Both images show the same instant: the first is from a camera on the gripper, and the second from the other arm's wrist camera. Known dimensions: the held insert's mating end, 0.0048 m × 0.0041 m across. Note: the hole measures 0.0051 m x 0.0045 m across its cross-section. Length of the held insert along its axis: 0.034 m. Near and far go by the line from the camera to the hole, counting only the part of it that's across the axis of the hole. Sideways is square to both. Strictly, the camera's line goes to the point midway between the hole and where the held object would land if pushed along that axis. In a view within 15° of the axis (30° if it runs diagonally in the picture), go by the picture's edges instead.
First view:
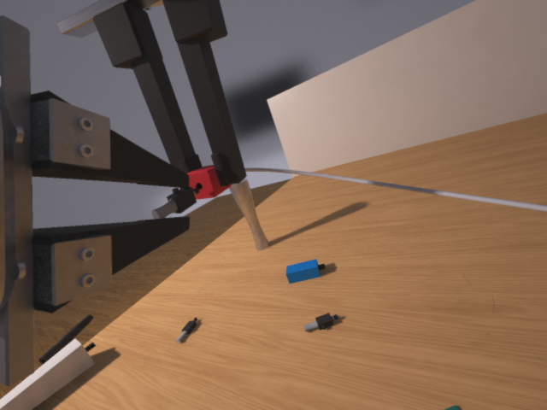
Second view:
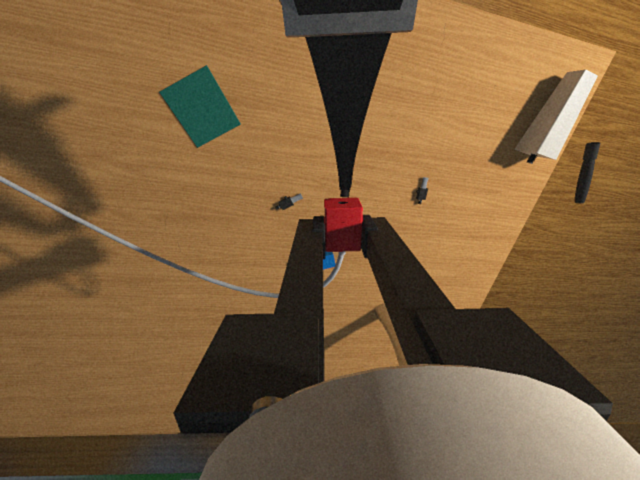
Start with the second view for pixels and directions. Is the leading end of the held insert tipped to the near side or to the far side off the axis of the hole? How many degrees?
near side, 4.6°

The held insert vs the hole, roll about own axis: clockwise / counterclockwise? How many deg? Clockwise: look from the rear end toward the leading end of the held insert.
Hard to tell from this view: somewhere between 15.0° clockwise and 17.0° counterclockwise. A closer look or another angle would help.

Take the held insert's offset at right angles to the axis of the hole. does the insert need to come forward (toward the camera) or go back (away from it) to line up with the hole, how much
forward, 2 mm

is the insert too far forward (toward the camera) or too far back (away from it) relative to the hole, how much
too far back, 2 mm
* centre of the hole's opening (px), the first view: [199, 186]
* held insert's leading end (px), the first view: [196, 190]
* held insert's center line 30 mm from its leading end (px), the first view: [162, 212]
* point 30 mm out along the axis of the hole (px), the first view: [168, 202]
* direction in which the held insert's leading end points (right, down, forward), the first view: [0.35, -0.44, 0.83]
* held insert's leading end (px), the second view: [343, 196]
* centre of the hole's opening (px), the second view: [342, 202]
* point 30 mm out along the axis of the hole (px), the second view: [343, 141]
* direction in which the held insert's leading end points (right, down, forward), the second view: [-0.08, 0.93, 0.36]
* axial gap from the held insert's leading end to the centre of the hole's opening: 3 mm
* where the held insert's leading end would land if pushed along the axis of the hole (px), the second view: [343, 201]
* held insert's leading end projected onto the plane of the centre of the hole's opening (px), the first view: [199, 189]
